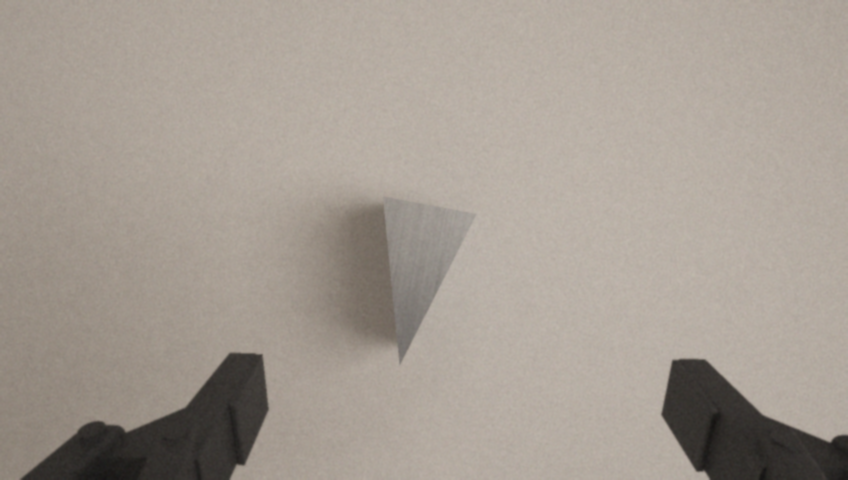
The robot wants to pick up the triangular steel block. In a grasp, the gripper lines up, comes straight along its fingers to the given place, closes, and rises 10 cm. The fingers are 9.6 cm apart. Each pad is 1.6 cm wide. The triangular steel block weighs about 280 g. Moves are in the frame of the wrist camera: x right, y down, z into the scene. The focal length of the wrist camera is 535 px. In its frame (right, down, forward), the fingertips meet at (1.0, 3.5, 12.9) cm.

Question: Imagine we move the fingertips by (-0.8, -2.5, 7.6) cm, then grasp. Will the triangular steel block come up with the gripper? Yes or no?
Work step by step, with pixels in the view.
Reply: Open fingertips: (303, 263) and (554, 266)
Their height above the table: 2.2 cm
Way in: clear.
The fingers overlap it by 1.7 cm from their tips.
Width at the pads: 2.5 cm
Once gripped, the pads press on it about 15° from head-on.
Weight: about 280 g
Center of mass: (420, 256)
The pads can hold that.
Answer: Yes
